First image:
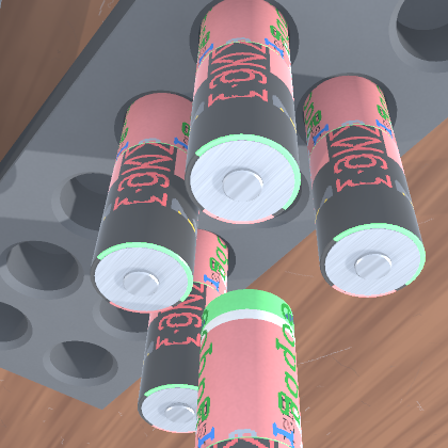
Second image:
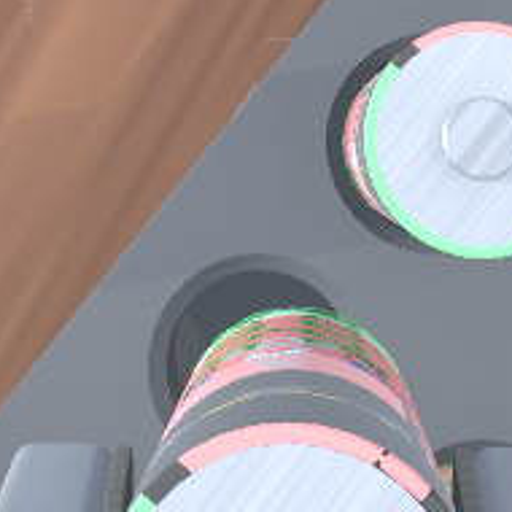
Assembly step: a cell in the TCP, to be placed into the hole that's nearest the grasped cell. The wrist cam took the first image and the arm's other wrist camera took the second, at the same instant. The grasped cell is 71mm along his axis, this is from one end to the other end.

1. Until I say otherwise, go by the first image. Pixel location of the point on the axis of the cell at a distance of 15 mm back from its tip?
(248, 373)
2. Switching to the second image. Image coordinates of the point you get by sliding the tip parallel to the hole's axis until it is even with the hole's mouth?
(295, 367)
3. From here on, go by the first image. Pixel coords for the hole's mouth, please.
(263, 194)
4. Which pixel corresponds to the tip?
(247, 319)
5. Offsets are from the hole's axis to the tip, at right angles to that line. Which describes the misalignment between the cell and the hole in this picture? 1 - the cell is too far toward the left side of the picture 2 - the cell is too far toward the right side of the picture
1
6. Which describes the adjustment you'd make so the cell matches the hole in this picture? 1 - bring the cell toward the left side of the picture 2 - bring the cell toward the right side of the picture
2
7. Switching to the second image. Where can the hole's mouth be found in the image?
(259, 367)
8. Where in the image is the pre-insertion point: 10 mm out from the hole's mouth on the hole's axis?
(258, 378)
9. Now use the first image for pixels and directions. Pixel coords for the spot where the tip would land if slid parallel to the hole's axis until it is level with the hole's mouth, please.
(247, 194)
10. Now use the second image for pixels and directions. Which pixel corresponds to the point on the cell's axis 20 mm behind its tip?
(295, 462)
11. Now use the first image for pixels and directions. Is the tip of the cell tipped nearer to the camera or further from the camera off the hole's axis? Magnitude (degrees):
Further, 1°
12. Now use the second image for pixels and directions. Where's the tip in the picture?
(296, 423)
